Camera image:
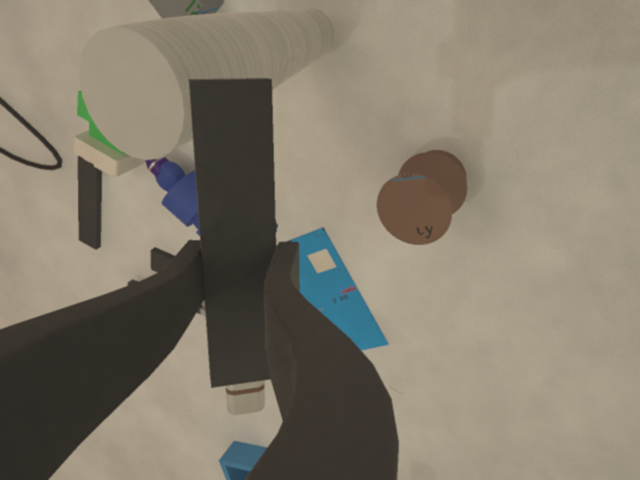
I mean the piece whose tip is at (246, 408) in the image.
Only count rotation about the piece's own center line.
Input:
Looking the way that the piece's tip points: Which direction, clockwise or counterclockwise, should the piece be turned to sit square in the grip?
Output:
clockwise
